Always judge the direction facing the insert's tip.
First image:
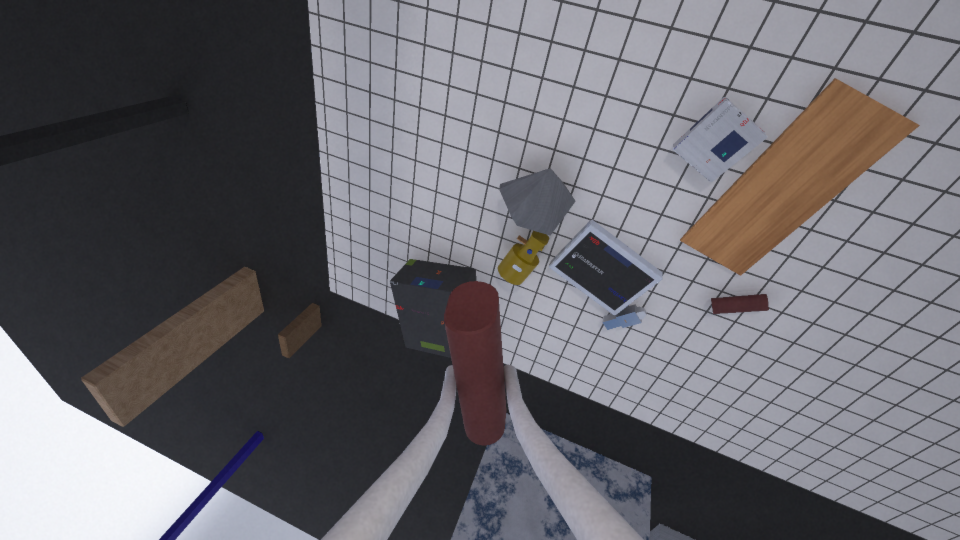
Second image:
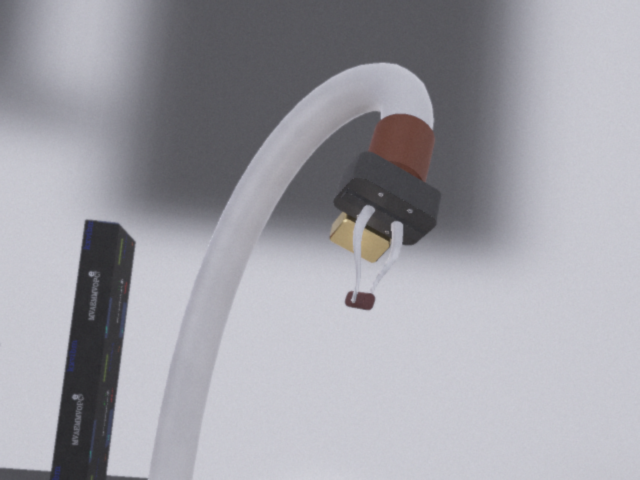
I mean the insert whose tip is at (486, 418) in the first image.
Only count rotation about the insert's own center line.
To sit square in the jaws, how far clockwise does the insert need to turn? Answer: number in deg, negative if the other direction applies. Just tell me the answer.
7.1
